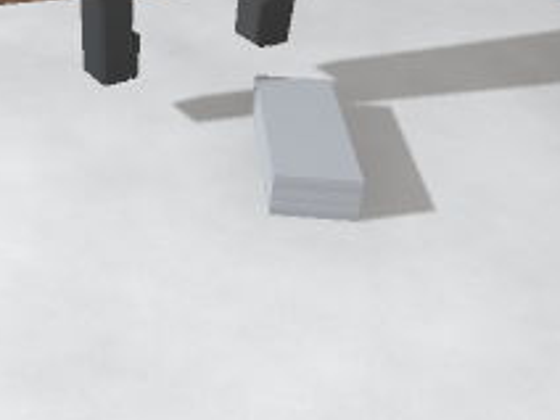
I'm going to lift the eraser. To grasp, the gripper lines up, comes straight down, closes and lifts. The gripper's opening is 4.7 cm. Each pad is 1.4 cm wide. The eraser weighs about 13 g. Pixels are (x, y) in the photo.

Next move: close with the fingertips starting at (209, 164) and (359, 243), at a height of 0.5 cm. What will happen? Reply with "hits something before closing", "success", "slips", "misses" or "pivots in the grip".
slips
